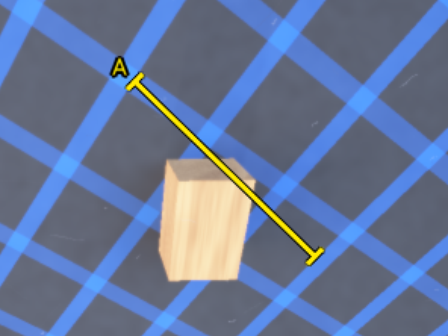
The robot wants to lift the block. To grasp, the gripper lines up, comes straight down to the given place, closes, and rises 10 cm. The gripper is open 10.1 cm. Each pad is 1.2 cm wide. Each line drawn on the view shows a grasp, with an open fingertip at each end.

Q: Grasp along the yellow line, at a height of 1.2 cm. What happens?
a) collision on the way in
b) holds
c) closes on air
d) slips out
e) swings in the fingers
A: d
